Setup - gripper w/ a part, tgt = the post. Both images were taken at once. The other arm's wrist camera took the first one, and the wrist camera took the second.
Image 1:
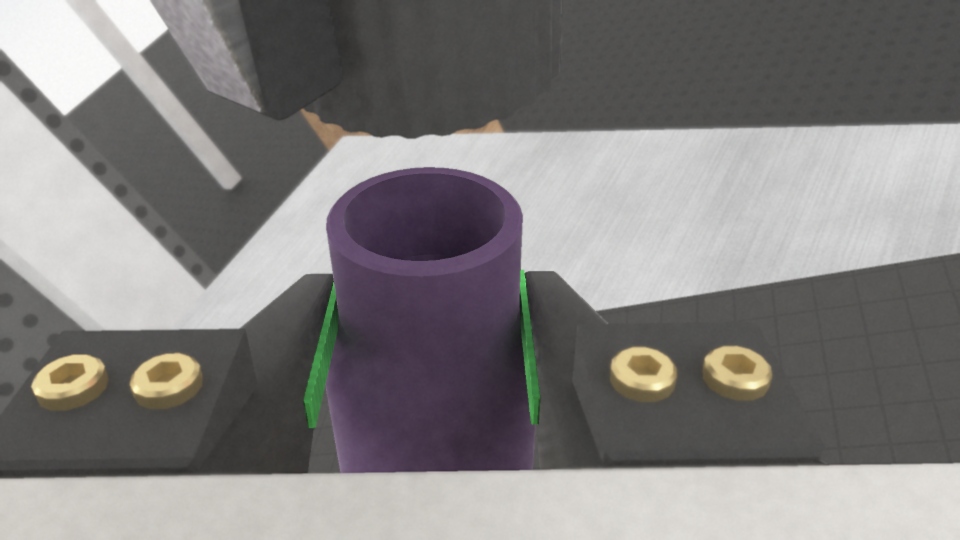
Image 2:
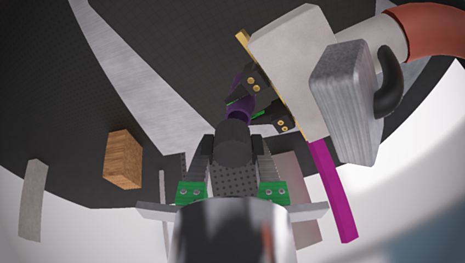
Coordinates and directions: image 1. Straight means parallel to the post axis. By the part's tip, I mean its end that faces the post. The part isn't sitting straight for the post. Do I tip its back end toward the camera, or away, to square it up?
Away
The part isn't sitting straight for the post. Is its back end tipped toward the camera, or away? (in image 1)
Toward
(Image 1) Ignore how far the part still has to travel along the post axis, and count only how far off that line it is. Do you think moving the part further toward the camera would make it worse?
No
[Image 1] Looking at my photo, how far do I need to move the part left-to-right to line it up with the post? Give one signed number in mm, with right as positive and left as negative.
-1.0 mm
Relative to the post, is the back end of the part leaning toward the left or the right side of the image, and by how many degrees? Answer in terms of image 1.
Toward the left side, 4 degrees
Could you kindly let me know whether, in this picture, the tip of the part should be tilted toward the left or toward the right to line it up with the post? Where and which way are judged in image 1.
The tip should be tilted toward the left.
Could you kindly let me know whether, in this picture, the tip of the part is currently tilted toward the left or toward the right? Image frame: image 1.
The tip is tilted toward the right.
